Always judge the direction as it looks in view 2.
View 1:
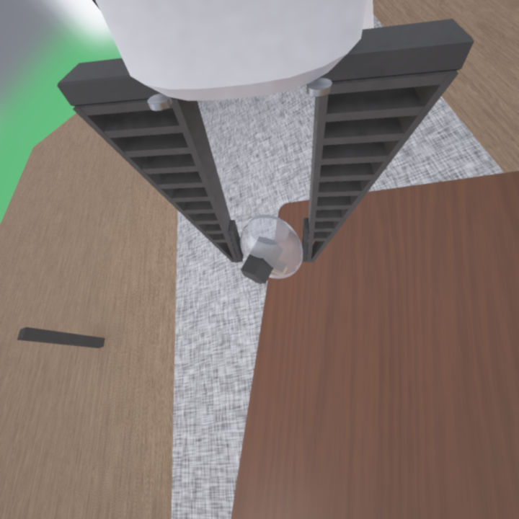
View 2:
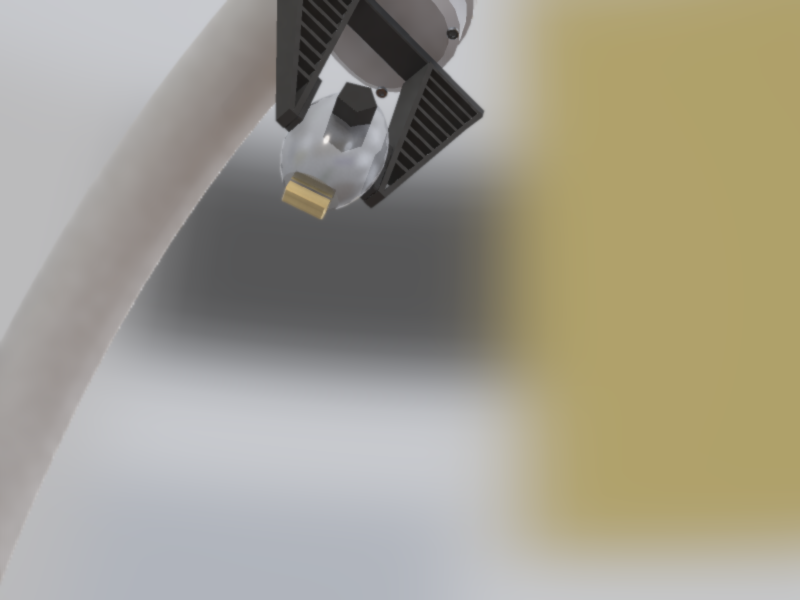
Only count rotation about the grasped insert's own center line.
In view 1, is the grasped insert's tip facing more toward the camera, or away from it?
away
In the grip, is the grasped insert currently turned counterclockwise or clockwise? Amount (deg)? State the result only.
counterclockwise, 25°
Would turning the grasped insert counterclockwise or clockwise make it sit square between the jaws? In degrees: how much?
clockwise, 25°
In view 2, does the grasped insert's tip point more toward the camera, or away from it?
toward
